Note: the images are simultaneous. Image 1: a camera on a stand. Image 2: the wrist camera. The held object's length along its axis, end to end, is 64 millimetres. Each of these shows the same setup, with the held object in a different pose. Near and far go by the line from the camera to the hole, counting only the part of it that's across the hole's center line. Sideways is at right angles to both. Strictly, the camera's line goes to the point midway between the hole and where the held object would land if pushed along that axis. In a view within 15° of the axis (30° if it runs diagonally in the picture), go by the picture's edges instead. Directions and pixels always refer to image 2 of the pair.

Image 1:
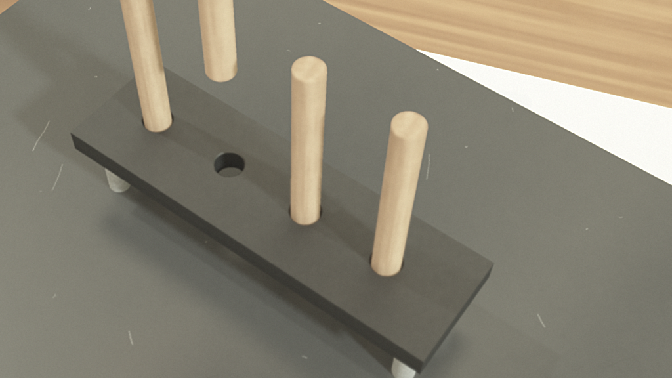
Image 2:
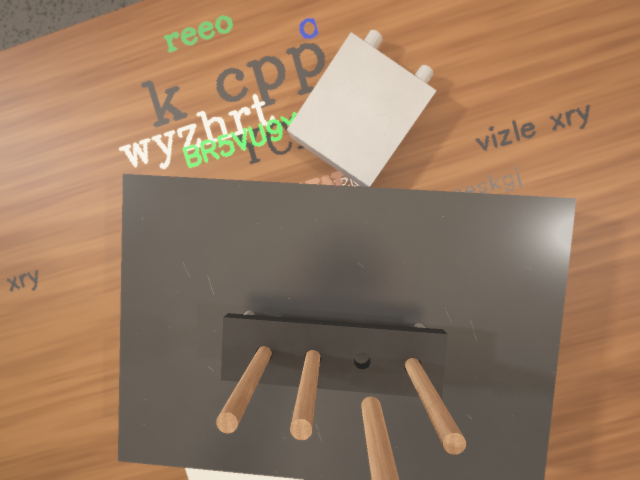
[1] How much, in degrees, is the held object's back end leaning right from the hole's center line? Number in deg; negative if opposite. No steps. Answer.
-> 0
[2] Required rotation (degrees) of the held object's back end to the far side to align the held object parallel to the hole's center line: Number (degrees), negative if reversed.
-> 0
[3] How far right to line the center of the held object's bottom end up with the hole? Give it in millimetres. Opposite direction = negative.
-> 0.0
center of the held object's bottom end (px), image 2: [371, 405]
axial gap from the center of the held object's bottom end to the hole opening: 29.7 mm

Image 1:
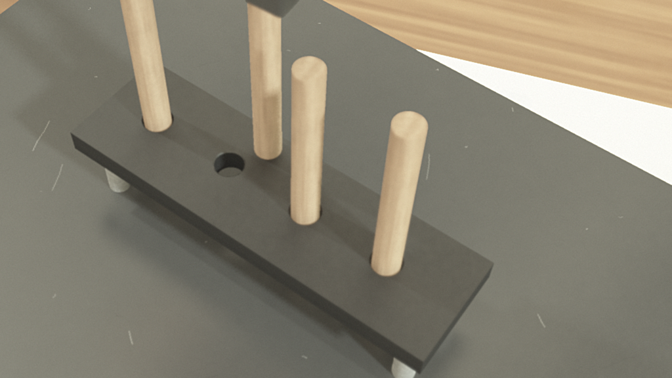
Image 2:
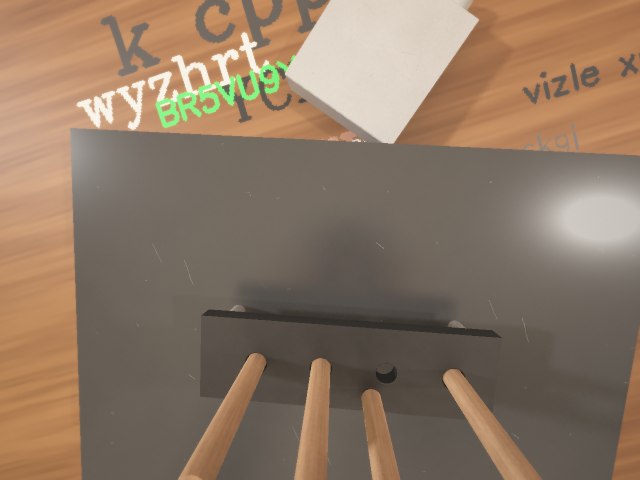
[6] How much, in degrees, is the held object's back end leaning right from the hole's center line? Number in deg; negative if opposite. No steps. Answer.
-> 0
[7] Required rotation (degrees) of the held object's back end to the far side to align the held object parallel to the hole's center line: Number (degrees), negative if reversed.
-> 0
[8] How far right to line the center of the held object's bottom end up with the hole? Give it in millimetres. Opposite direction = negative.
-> 6.4
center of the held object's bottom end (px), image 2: [371, 398]
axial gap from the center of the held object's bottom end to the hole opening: 0.1 mm

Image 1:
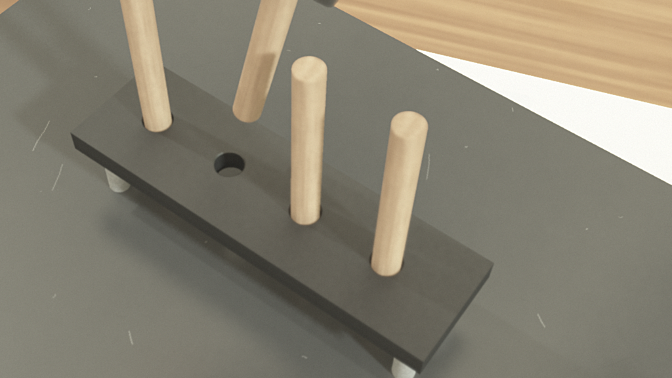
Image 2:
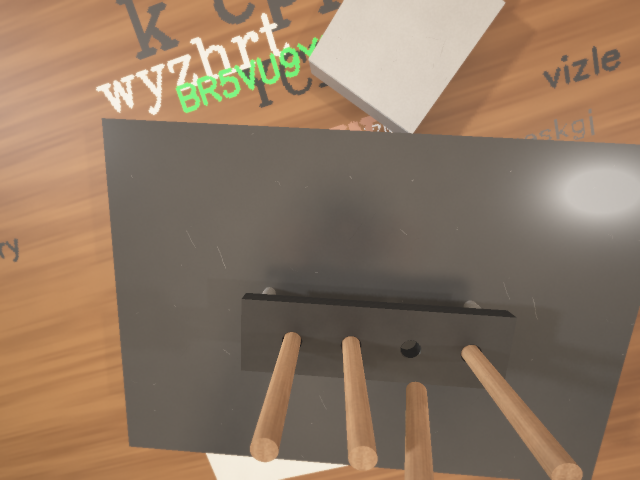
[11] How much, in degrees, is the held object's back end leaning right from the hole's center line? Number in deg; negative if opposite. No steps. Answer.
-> -12
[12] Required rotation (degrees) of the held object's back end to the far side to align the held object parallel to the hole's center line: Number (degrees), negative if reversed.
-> 6
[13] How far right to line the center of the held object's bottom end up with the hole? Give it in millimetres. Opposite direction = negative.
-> 3.4
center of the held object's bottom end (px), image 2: [416, 390]
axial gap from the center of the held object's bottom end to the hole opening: 13.2 mm

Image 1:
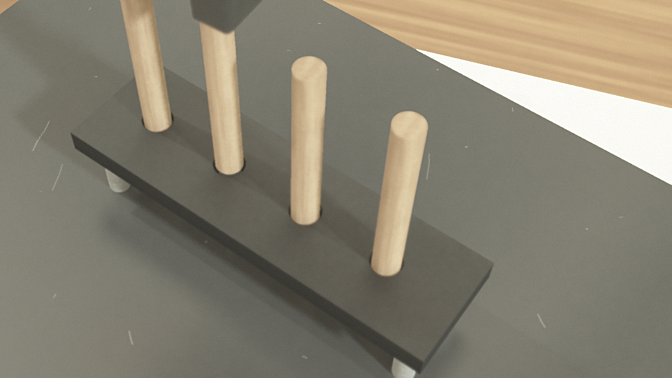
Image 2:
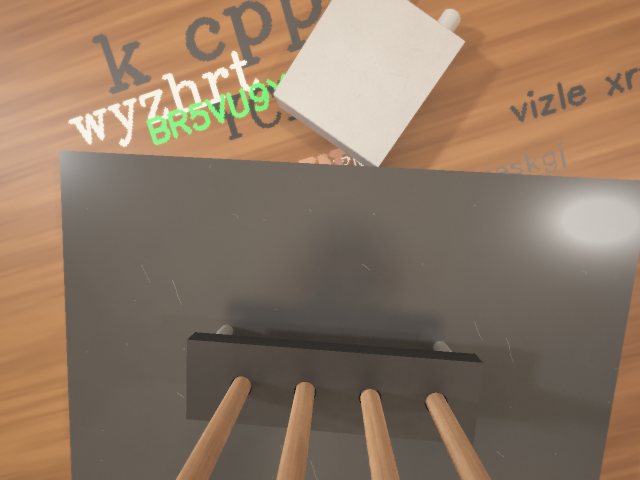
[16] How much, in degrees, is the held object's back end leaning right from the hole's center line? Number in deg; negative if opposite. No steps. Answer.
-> 0
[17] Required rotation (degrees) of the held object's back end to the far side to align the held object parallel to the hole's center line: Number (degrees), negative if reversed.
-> 0
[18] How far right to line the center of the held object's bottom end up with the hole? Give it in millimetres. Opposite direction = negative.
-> 0.0
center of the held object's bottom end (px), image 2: [370, 398]
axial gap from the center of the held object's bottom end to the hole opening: 0.2 mm
